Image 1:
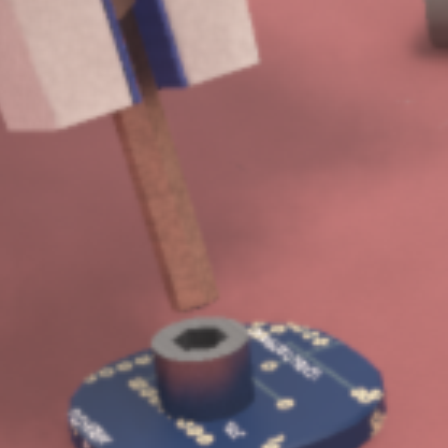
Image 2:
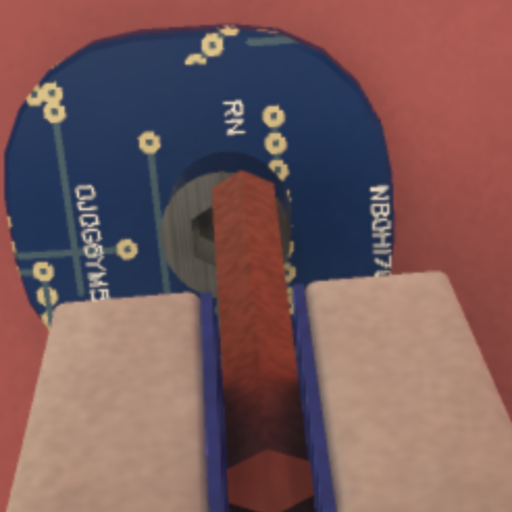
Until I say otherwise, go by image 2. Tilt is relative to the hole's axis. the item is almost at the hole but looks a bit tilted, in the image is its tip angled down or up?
its tip is angled up.

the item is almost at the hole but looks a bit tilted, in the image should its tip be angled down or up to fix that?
its tip should be angled down.

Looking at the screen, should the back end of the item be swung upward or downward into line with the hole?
upward

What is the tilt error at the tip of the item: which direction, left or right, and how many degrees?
Left, 4°

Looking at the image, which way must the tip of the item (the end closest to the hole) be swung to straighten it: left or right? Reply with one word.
right

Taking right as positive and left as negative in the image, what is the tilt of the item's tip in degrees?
-4°

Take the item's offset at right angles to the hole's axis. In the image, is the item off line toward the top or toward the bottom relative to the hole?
Toward the top

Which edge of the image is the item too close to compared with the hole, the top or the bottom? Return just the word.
top

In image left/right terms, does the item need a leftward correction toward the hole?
Yes

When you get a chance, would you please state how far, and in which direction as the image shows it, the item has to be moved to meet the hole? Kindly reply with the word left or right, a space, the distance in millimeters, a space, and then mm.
left 2 mm

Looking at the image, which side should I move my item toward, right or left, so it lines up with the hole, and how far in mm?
Left, 2 mm
